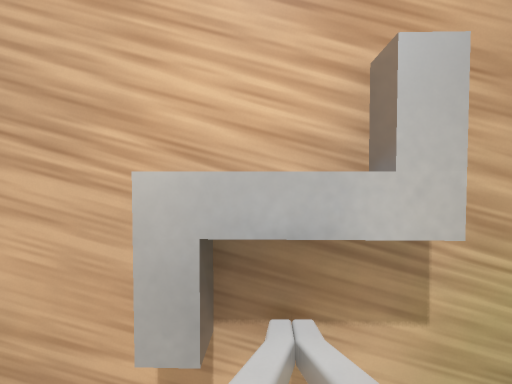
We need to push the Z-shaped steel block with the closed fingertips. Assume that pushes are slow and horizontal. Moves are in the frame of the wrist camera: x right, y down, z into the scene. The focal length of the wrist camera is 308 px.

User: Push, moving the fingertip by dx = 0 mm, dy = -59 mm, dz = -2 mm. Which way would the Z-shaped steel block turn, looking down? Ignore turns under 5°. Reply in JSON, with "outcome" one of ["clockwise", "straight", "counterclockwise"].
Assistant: {"outcome": "straight"}

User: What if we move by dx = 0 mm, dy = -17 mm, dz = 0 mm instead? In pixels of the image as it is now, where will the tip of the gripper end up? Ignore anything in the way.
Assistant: (291, 294)

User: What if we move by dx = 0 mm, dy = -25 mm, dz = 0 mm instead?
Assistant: (291, 275)
